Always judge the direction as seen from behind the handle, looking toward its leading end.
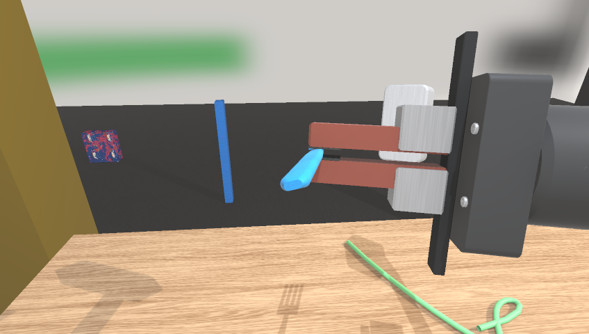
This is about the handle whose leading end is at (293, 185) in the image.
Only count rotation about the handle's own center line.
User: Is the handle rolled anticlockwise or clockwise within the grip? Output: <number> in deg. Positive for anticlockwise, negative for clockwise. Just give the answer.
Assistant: -18
